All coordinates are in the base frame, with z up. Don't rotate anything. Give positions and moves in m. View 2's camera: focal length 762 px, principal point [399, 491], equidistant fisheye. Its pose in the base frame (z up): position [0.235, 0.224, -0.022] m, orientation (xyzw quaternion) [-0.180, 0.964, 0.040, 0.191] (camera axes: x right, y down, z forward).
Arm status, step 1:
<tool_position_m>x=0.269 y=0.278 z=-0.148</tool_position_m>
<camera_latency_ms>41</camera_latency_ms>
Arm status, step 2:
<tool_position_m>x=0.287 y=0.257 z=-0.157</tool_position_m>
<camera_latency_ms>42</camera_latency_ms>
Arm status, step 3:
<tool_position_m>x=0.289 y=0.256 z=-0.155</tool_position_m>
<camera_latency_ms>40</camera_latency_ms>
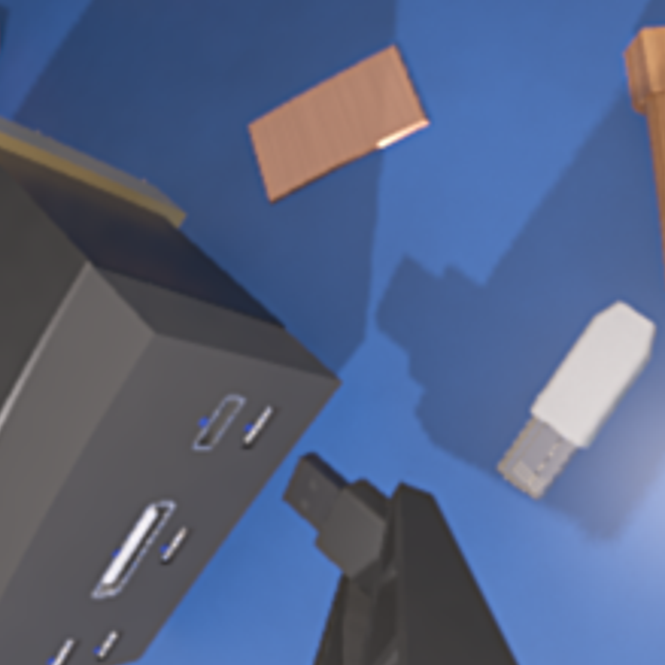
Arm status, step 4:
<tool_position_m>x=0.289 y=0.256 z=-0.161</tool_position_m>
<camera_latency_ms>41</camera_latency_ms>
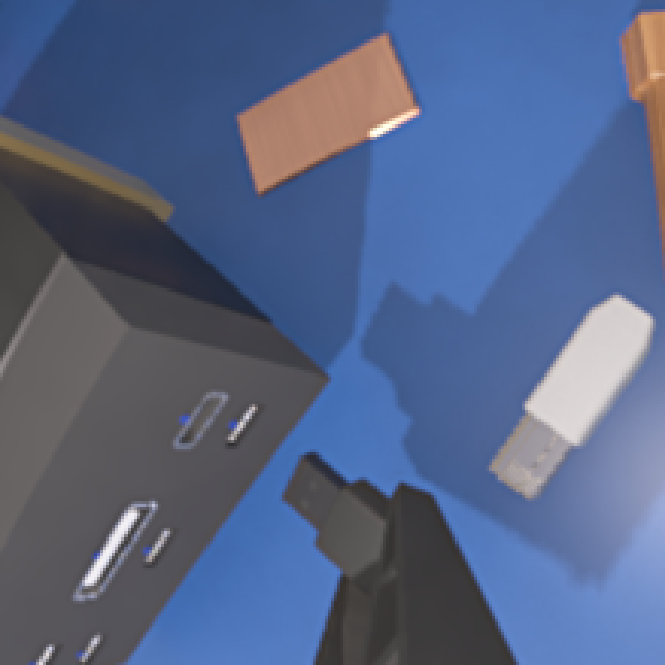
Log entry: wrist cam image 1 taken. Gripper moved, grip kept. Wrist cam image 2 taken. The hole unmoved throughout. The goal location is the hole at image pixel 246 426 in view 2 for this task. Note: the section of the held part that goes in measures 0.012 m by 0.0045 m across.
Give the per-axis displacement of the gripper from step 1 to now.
x=0.020 y=-0.022 z=-0.013
